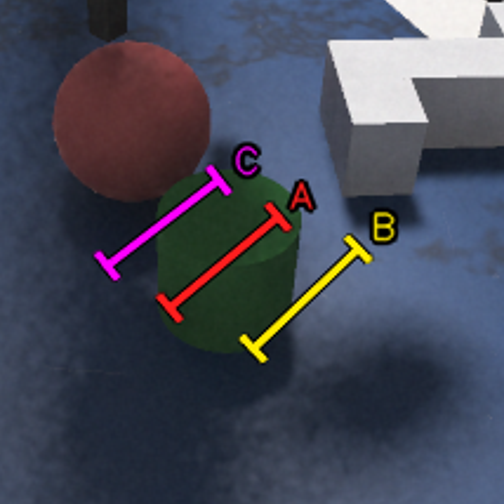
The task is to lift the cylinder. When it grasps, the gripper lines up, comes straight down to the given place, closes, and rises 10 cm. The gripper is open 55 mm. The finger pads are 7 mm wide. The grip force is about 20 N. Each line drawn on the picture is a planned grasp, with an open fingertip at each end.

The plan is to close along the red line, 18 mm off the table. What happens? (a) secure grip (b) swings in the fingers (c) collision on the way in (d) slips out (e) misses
a
